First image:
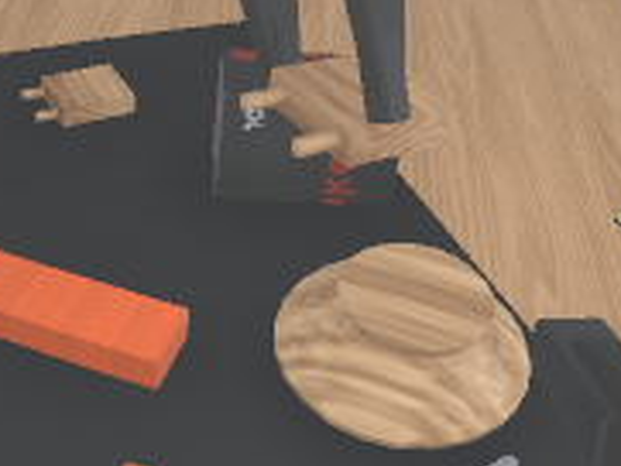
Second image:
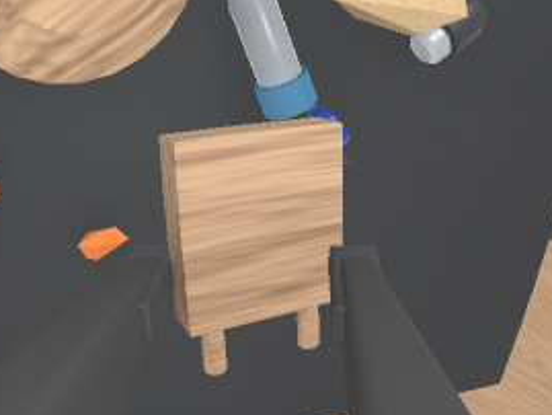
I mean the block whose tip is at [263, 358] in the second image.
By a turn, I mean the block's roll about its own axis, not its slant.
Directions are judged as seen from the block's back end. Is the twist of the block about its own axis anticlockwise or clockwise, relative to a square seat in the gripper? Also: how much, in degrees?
29° anticlockwise

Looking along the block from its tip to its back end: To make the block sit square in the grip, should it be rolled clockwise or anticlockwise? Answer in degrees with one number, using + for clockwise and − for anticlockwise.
-29

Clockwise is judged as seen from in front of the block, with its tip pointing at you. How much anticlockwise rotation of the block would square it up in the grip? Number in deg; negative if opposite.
29
